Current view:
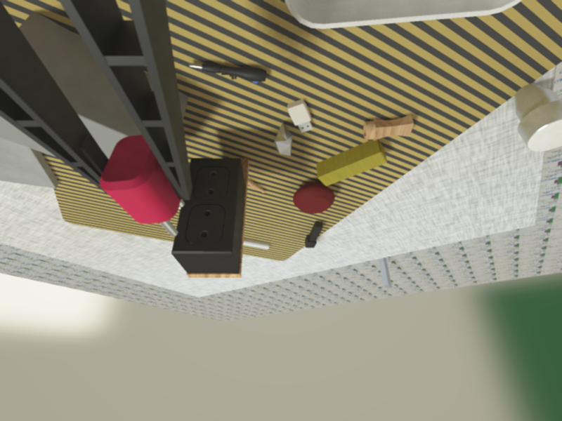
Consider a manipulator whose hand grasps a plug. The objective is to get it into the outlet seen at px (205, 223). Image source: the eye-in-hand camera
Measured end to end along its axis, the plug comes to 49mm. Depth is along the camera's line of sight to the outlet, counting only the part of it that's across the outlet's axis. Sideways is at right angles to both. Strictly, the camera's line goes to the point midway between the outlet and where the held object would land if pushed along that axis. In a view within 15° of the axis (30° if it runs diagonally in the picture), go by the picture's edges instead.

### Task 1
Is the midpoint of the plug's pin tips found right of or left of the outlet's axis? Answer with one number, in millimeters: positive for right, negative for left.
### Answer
-14.3

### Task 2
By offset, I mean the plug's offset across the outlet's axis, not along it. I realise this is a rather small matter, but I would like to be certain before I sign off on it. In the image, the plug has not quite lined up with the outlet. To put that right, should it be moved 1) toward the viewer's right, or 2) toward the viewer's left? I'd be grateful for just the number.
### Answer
1

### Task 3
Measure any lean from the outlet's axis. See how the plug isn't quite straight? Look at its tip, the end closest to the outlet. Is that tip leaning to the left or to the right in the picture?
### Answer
Right

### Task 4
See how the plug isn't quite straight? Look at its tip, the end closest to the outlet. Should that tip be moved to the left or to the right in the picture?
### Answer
Left

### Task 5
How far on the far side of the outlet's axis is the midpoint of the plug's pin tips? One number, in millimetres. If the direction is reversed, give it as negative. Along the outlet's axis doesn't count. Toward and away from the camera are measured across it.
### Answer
-27.5

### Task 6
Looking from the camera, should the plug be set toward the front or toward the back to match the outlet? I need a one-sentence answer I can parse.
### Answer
It should be set toward the back.

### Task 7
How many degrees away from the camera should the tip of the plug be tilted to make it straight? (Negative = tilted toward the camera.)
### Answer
7°

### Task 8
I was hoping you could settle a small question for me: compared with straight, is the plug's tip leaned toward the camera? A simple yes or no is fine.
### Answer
Yes

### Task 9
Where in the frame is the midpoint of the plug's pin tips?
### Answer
[177, 218]

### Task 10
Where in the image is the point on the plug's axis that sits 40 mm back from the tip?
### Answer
[140, 170]

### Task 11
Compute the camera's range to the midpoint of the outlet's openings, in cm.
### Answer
24.0 cm

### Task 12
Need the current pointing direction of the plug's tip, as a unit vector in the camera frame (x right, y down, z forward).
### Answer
[0.13, 0.56, 0.82]

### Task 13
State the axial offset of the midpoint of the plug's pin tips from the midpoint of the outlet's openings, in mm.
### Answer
63.1 mm

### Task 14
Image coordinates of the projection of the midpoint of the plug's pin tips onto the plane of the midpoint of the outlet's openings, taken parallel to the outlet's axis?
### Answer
[202, 259]
